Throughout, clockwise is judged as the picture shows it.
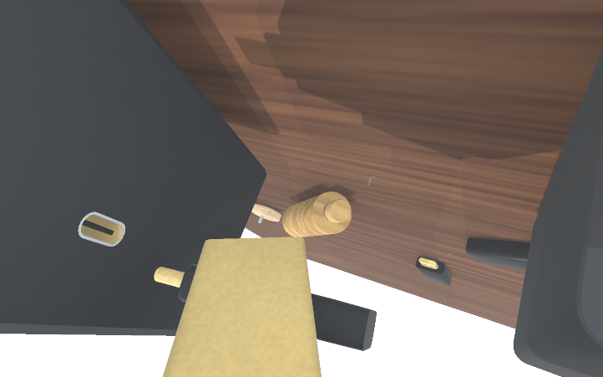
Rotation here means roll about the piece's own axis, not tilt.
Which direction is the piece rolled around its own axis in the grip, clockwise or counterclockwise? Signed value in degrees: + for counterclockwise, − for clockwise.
23

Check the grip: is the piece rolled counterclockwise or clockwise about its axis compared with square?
Counterclockwise
